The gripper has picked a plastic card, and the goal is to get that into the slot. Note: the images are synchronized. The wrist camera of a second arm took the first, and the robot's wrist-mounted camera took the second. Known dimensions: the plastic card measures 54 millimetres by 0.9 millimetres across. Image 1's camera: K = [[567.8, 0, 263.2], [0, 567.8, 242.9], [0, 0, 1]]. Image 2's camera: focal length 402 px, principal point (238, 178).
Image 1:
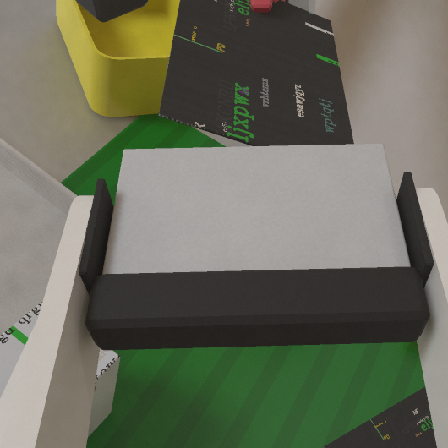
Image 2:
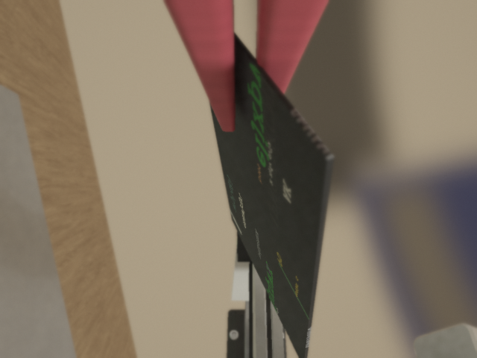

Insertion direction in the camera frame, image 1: [0.03, 0.80, -0.60]
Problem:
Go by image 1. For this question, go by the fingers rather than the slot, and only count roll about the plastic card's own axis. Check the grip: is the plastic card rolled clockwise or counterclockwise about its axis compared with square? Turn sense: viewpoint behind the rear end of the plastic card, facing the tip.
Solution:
Counterclockwise
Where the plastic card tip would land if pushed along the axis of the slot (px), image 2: (263, 290)
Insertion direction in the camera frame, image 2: [0.01, 0.62, 0.78]
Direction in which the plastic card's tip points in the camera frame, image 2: [0.09, 0.63, 0.77]
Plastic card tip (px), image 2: (264, 284)
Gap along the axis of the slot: 4.8 mm
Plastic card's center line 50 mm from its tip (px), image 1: (262, 46)
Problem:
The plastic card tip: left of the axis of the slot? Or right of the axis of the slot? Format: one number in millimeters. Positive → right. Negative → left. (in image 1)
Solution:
2.7
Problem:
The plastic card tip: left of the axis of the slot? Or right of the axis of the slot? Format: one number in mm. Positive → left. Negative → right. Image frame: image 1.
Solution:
-2.7
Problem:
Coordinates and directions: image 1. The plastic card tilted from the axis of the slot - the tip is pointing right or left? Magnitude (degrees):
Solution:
Left, 1°
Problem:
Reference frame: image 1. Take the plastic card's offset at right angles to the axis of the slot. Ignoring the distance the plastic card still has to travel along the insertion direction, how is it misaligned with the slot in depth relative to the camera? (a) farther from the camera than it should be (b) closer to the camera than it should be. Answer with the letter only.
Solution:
a
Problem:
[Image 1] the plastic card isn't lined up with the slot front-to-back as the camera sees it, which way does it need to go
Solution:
forward, toward the camera
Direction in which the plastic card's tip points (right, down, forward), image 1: [0.01, 0.74, -0.67]
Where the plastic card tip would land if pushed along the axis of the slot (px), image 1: (265, 163)
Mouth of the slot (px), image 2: (268, 298)
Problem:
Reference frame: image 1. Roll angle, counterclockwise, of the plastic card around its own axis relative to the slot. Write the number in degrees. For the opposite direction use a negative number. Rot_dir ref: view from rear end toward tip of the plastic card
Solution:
23
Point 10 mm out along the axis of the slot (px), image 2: (269, 285)
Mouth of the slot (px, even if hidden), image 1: (254, 159)
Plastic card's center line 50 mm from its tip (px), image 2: (254, 186)
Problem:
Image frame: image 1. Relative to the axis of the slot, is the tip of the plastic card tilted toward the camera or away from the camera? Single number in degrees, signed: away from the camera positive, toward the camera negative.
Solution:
-5
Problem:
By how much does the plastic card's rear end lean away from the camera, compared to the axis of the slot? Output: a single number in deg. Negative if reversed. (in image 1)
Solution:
5
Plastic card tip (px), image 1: (265, 149)
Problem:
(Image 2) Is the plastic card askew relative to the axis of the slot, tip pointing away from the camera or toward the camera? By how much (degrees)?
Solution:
0°
